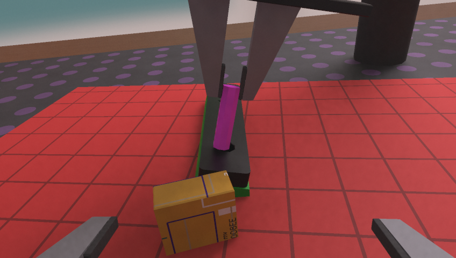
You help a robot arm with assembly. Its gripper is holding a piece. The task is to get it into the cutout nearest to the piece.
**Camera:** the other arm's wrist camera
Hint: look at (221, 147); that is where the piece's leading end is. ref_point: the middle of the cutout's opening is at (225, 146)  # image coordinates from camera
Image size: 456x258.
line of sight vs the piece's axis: 70 degrees
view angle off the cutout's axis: 57 degrees
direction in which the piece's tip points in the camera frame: [-0.17, 0.95, 0.27]
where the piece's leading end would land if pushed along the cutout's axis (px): (220, 148)

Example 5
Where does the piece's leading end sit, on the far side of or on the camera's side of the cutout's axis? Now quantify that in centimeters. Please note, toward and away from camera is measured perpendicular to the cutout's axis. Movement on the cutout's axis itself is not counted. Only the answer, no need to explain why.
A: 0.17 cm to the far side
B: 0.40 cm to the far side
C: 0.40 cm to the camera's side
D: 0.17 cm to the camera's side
C

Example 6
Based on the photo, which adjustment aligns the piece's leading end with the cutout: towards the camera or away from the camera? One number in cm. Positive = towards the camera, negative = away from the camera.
-0.40

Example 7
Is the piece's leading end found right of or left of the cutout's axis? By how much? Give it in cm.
0.29 cm left

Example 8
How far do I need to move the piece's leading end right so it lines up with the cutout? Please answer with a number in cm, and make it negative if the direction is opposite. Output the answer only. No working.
0.29

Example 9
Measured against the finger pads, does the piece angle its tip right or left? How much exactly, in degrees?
3 degrees left

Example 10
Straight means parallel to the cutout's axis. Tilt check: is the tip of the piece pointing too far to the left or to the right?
left

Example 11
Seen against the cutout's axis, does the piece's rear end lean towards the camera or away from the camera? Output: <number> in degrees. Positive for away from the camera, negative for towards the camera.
14

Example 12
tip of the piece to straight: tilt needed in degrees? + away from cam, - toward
+14°
